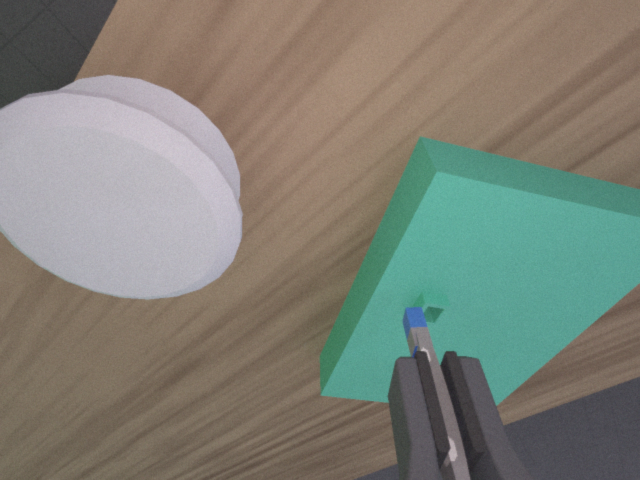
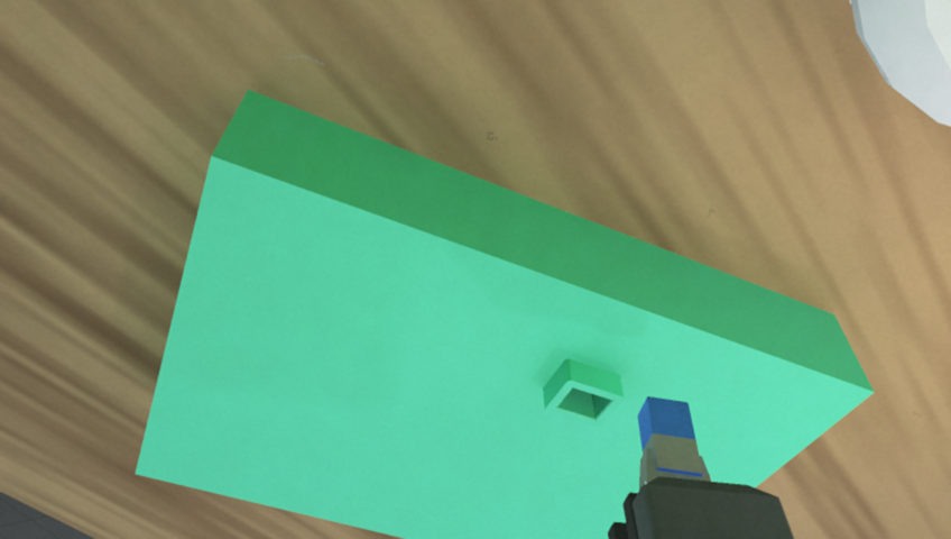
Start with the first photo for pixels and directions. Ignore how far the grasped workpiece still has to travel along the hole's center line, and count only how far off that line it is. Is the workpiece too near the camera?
Yes
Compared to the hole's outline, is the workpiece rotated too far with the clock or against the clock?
against
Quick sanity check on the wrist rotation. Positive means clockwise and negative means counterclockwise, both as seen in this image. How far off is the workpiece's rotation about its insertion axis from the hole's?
-14.5°
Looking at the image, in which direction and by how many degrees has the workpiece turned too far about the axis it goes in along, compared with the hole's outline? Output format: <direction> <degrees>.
counterclockwise 14.5
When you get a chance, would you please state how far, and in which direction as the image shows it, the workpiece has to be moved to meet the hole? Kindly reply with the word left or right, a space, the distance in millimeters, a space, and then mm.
right 4.6 mm
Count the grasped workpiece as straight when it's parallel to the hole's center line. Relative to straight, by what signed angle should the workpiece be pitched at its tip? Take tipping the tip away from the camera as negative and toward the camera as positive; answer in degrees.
-2.3°
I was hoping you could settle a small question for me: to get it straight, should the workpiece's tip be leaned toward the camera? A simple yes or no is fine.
No
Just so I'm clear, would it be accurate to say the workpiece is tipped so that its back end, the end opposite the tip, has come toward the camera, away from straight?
No
